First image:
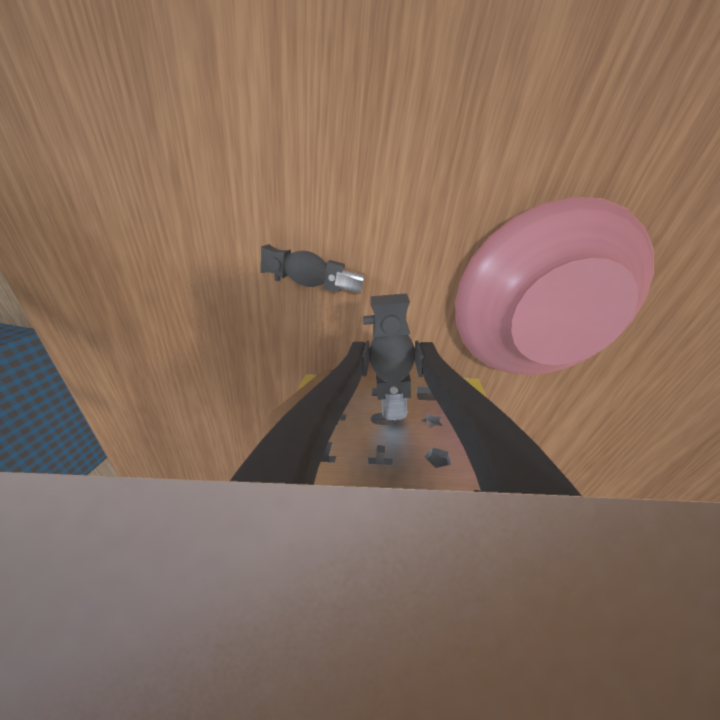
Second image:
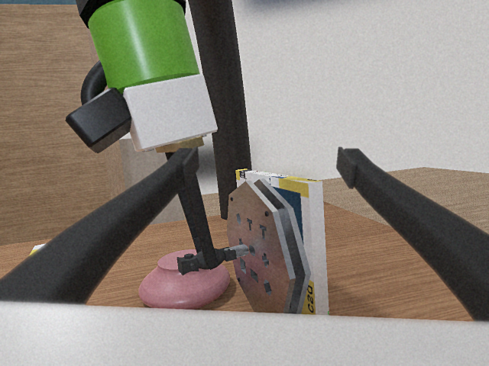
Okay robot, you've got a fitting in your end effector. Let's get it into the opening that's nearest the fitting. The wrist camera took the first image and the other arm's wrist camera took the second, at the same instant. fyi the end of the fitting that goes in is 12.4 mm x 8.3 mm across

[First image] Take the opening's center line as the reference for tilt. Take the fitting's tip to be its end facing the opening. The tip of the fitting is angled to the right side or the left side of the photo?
It is angled to the right side.
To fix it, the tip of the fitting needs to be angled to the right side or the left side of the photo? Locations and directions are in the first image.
It needs to be angled to the left side.
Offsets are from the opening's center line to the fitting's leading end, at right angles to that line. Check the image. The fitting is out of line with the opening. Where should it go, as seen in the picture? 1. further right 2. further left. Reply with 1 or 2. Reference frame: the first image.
2
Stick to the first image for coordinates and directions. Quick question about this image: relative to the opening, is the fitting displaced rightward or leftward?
It's displaced rightward.
